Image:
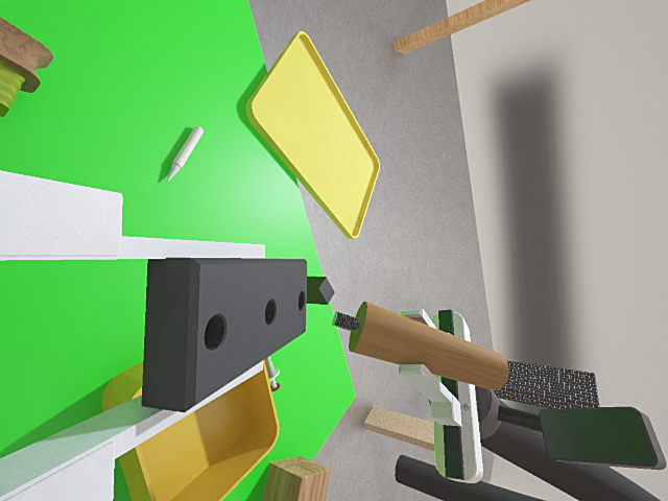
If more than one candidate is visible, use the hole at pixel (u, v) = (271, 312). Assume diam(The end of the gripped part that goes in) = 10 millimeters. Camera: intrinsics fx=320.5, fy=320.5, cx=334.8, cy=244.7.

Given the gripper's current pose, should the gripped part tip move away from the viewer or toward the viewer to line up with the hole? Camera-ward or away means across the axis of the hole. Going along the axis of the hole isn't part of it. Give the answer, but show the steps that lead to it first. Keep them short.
Tip at [334, 318], hole at [271, 312]
Gap along the axis ≈ 13.5 mm
Pushed straight in, it lands at [313, 316]
Its miss has a component of 41.4 px away from the viewer
Scale that way ≈ 0.63 px/mm
Offset = 41.4 / 0.63 = 65.7 mm
Final answer: Toward

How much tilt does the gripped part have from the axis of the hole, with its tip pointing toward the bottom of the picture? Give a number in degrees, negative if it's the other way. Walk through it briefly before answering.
Tip at [334, 318]
50 mm back along its center line: [407, 342]
If it were straight, that would be at [415, 323]
The difference has a component of 20.6 px toward the bottom of the picture
At about 1.67 px/mm, that's 20.6 / 1.67 = 12.3 mm
Its tail end leans asin(12.3 / 50) = 14° that way, so its tip points toward the top of the picture
Final answer: -14

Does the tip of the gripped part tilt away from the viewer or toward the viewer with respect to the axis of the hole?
Toward
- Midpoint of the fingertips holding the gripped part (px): [410, 339]
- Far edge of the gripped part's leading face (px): [333, 317]
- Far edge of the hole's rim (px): [276, 312]
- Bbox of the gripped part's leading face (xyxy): [331, 310, 336, 325]
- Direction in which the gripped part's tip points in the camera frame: [-0.94, -0.33, -0.08]
